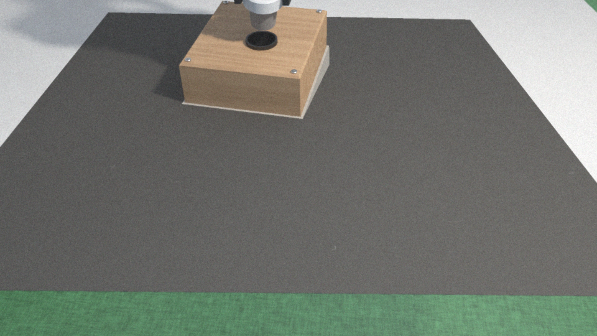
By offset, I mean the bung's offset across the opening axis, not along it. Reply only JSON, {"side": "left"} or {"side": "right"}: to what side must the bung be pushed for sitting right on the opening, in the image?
{"side": "left"}

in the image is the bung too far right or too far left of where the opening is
too far right

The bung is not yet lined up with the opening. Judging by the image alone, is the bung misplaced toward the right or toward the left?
Toward the right

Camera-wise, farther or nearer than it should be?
Farther

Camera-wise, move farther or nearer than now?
Nearer

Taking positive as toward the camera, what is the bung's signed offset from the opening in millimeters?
-3.0 mm

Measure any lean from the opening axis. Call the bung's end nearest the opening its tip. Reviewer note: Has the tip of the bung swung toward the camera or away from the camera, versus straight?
The tip has swung 11.7° away from the camera.
